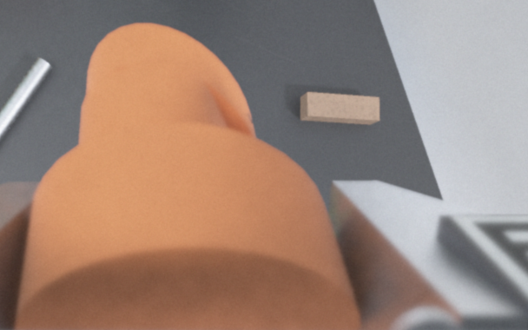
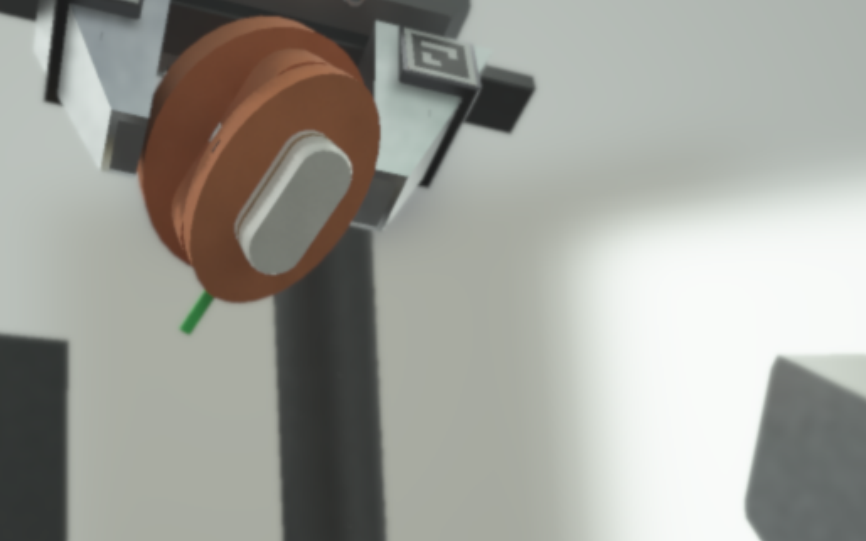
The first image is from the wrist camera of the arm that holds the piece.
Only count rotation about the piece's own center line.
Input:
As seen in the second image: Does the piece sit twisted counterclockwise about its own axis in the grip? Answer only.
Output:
no

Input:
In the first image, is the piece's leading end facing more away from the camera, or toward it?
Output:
away

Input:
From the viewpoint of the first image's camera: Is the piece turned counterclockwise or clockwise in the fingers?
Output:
counterclockwise

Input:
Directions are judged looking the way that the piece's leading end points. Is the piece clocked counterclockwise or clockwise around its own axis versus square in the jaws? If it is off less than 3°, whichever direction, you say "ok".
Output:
counterclockwise
